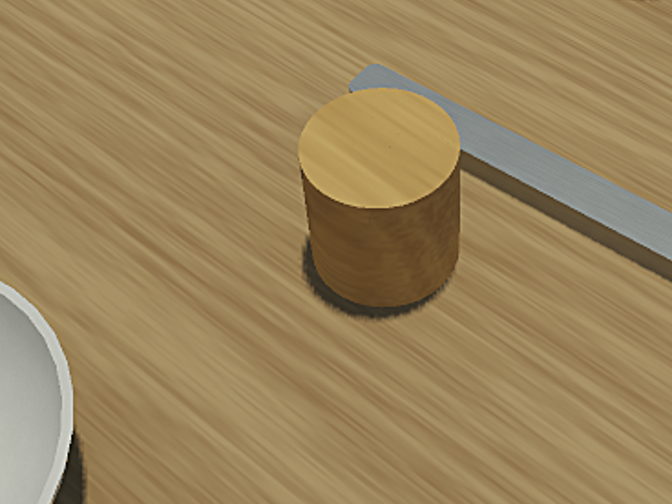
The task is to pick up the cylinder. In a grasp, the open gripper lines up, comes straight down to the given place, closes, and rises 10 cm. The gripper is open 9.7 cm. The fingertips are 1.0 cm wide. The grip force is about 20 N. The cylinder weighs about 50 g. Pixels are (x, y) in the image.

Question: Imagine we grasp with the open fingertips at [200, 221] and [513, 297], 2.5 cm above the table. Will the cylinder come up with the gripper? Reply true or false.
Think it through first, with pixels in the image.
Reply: Way in: clear.
The fingers overlap it by 2.3 cm from their tips.
They only catch its edge, so the first finger pushes it aside.
Answer: false
